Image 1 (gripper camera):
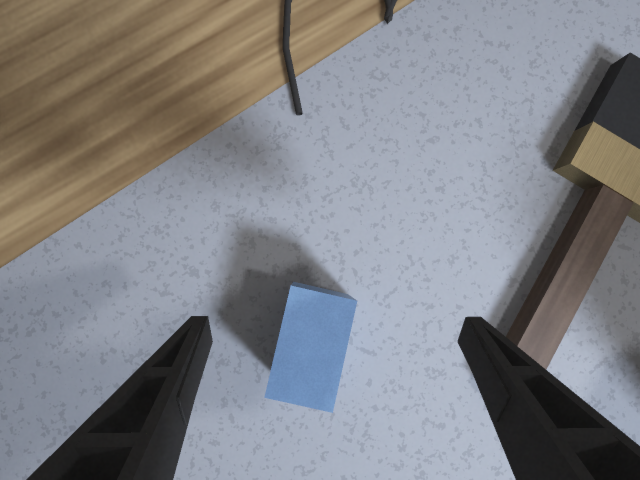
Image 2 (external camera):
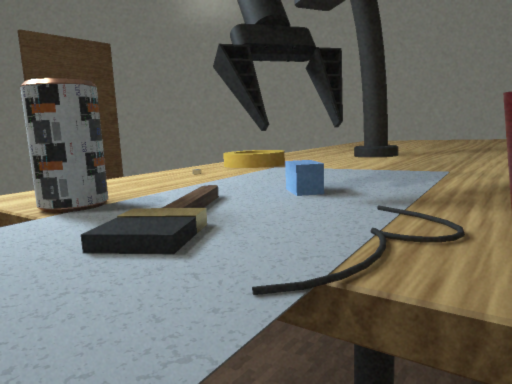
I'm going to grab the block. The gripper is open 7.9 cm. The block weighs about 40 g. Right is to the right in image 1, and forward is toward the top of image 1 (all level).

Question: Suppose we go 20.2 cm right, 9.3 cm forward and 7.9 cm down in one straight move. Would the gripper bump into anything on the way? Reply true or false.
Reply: true
